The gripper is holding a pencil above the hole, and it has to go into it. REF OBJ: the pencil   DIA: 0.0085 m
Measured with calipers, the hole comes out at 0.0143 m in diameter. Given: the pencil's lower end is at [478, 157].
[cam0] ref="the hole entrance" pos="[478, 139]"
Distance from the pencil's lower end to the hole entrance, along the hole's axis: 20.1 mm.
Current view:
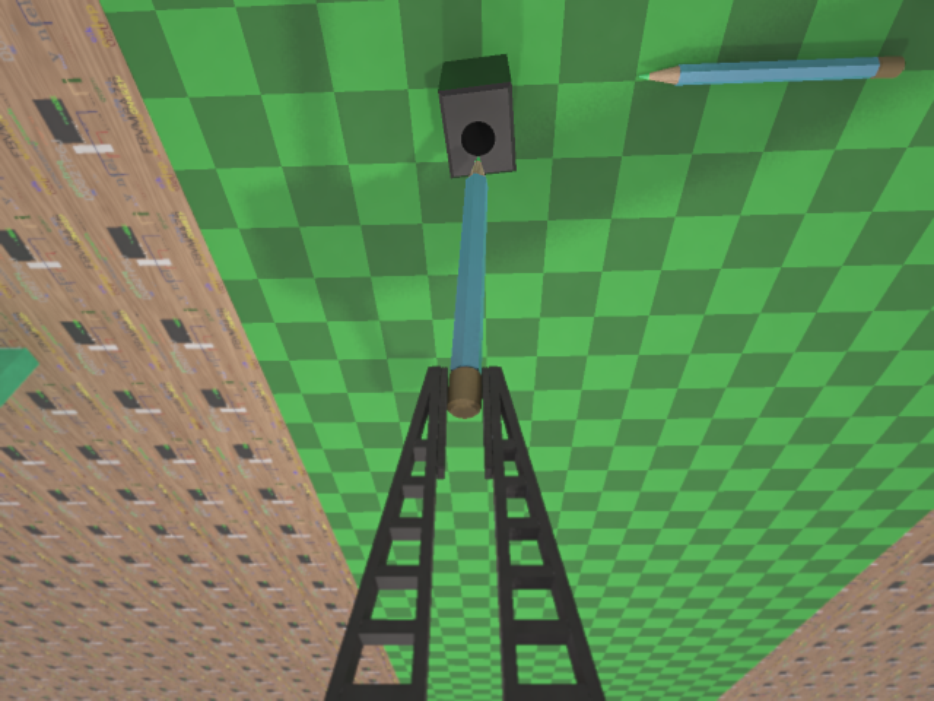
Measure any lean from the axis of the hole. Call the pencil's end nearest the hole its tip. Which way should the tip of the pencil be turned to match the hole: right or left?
Left
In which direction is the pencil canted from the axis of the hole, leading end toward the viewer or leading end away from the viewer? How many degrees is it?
toward, 8 deg
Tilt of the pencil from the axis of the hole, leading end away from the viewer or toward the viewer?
toward
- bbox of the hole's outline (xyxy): [460, 121, 495, 156]
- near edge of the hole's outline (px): [477, 121]
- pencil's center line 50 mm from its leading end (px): [473, 242]
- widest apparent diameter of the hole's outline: 35 px
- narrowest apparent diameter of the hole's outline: 34 px
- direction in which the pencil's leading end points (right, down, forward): [0.05, -0.78, 0.63]
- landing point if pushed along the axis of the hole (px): [478, 137]
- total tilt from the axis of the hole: 8 deg
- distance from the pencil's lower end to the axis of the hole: 0.5 mm
